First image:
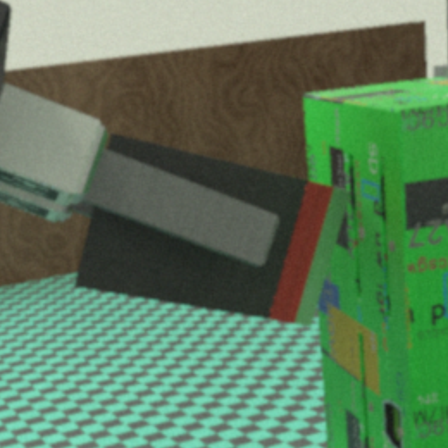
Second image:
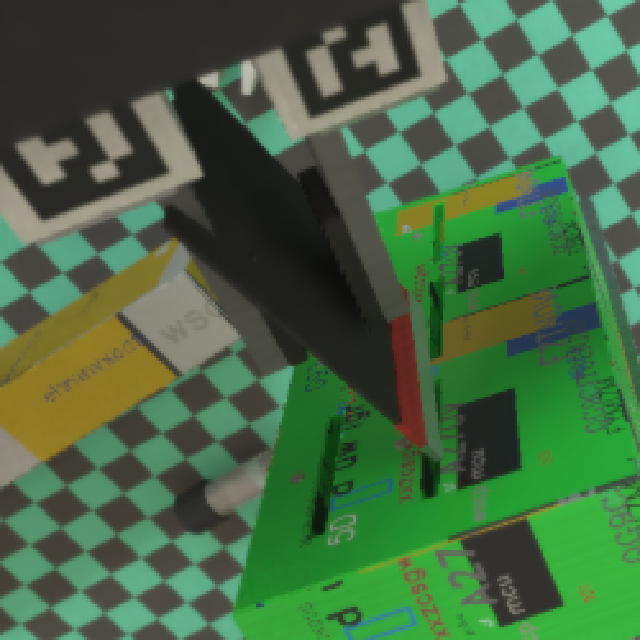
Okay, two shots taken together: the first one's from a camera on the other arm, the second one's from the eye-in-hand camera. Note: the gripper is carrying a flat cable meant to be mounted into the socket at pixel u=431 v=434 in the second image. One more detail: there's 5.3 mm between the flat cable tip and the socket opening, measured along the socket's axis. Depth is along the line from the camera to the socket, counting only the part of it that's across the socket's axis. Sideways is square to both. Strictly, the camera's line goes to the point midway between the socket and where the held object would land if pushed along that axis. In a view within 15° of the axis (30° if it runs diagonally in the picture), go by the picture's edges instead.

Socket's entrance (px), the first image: x=354, y=228
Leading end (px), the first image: x=329, y=259
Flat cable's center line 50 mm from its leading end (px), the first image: x=100, y=212
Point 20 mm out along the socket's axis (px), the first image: x=258, y=242
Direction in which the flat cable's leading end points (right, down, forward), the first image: [0.87, 0.13, 0.48]
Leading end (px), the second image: x=428, y=379
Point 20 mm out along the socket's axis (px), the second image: x=375, y=313
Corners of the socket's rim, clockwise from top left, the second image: x=426, y=384, x=440, y=379, x=437, y=494, x=421, y=499
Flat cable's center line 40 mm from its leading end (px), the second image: x=241, y=203
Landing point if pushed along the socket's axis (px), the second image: x=442, y=409
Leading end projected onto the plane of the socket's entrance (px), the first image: x=353, y=255

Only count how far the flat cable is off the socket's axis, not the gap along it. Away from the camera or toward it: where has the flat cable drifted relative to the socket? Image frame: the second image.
Away from it

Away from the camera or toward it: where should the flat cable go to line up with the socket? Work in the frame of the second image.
Toward it

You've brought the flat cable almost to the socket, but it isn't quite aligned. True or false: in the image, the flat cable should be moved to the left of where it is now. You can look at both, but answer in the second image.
True

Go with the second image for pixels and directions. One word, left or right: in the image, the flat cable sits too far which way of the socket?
right

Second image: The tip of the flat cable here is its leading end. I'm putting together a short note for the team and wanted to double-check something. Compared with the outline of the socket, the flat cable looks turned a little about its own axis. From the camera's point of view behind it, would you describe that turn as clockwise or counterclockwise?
Clockwise

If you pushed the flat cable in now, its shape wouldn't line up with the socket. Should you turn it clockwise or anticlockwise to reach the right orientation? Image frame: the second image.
Turn it anticlockwise.

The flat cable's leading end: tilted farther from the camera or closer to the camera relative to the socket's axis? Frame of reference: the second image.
Farther

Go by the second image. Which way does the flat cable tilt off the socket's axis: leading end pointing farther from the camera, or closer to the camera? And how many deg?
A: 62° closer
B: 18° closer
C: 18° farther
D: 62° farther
C

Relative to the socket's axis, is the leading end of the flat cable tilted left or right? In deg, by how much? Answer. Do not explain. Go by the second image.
Right, 16°

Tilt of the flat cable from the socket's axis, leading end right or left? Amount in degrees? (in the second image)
Right, 16°

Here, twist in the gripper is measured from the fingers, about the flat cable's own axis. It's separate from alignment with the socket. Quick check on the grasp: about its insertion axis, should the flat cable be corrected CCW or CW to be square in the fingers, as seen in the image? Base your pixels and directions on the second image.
CCW

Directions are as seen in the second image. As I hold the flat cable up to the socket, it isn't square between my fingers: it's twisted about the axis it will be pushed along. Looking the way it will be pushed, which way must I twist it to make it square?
Counterclockwise
